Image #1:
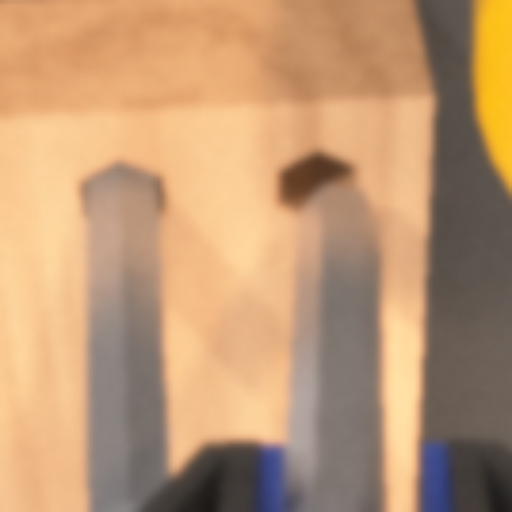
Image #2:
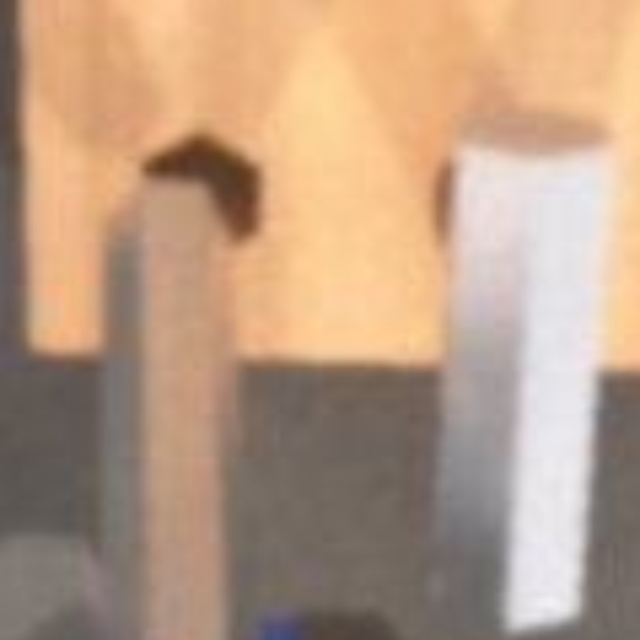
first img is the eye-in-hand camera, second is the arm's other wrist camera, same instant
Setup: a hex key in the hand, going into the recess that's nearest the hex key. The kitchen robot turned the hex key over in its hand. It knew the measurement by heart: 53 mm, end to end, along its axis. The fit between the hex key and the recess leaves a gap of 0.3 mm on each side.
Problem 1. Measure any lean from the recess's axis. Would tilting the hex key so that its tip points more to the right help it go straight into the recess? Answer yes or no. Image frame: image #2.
yes
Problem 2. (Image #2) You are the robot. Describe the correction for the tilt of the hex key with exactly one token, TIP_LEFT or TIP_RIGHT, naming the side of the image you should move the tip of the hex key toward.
TIP_RIGHT
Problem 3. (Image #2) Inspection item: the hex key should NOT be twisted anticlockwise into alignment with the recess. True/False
True
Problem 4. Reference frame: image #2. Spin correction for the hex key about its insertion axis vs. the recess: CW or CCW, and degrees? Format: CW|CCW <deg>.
CW 23
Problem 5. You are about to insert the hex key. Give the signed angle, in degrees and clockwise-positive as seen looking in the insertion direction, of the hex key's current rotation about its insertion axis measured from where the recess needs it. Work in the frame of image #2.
-23°
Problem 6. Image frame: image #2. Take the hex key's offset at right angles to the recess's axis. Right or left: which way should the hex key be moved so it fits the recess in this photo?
right
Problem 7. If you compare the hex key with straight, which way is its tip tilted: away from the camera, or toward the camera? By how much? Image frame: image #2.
Toward the camera, 12 degrees
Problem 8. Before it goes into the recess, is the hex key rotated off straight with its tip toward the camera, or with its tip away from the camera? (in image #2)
It's rotated with its tip toward the camera.
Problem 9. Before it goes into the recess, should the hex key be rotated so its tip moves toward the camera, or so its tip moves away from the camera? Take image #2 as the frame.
It should be rotated so its tip moves away from the camera.
